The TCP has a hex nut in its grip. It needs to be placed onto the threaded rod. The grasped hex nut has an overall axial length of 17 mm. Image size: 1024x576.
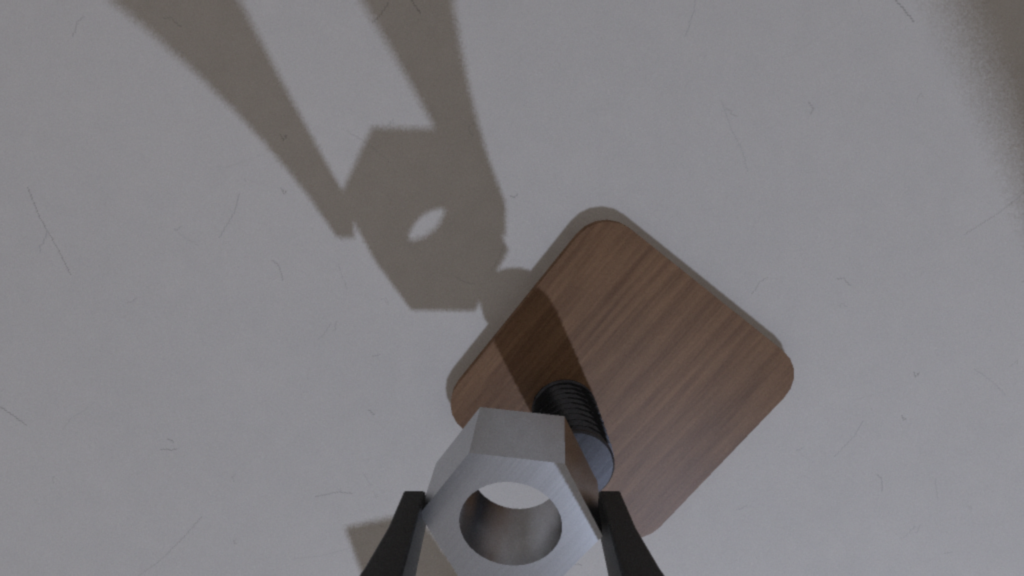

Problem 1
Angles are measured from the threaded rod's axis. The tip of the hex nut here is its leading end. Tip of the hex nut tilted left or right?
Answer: Right
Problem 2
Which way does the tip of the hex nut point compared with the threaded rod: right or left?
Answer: Right
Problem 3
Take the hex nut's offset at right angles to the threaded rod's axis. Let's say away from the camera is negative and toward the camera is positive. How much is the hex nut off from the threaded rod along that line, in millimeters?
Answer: +6.5 mm
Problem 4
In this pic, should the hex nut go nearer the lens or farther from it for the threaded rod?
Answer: Farther
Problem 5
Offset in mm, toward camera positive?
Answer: 6.5 mm
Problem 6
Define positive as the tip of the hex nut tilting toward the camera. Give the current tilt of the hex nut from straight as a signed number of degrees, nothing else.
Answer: 5
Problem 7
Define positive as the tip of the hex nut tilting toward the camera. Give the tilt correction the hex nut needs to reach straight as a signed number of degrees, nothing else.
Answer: -5
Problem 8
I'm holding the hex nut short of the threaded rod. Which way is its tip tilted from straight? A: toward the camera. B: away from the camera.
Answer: A
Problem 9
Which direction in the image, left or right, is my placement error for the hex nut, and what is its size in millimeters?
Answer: Left, 14.2 mm
